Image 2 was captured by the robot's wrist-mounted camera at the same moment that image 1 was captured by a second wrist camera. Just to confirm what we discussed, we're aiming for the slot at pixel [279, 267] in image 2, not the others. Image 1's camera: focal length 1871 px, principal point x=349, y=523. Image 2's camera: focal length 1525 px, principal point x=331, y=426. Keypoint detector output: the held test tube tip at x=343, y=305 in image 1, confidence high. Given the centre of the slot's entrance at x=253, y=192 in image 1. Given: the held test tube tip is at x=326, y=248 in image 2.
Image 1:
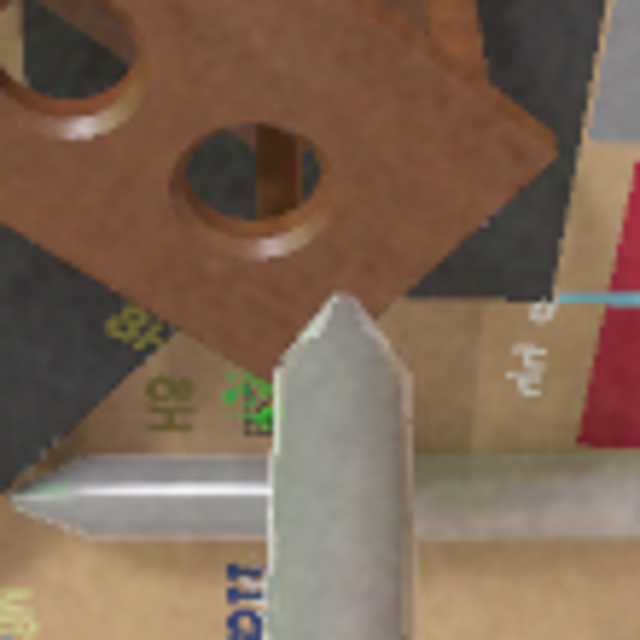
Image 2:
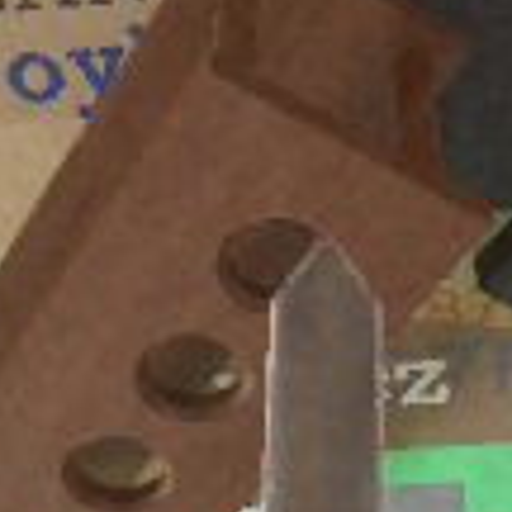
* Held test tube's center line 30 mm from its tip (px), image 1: x=341, y=548
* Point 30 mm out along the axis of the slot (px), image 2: x=273, y=445
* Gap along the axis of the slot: 0.80 cm
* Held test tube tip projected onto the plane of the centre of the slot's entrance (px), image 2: x=326, y=206
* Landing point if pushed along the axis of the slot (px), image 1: x=341, y=250
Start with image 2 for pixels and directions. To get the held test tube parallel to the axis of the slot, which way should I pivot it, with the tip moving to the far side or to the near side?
Far side
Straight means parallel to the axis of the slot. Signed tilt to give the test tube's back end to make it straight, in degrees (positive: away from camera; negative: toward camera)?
-2°
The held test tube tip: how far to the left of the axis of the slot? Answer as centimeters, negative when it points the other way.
-0.54
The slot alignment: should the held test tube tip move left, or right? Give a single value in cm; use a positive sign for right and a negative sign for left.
-0.54
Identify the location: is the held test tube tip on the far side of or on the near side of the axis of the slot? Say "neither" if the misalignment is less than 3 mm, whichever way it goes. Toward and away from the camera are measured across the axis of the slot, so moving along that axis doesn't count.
Near side
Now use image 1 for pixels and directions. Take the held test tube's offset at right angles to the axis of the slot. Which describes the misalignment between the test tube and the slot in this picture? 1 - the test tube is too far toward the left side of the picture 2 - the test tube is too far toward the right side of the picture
2
